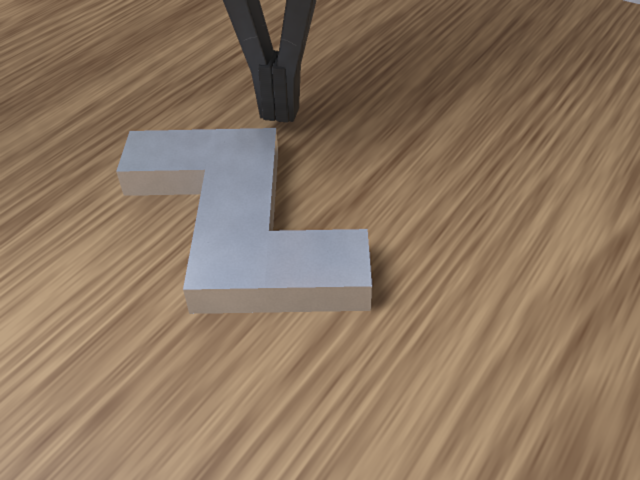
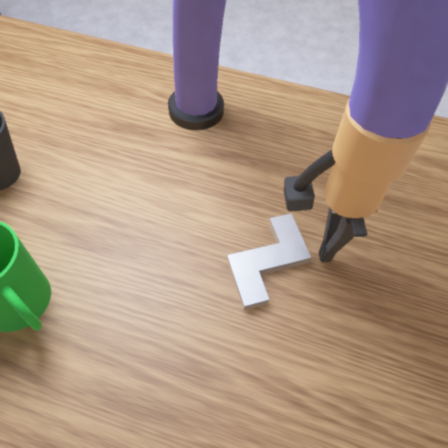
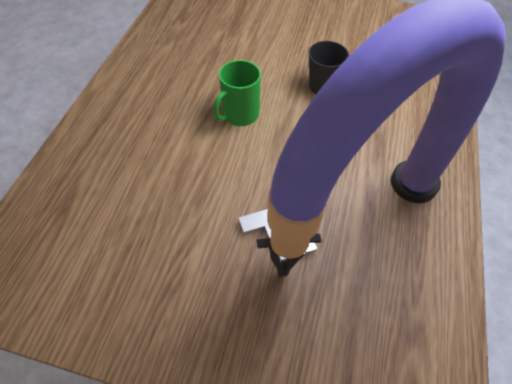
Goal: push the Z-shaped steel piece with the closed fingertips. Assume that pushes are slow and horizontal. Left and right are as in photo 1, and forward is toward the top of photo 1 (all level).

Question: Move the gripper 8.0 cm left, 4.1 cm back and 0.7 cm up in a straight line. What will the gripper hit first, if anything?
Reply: The Z-shaped steel piece
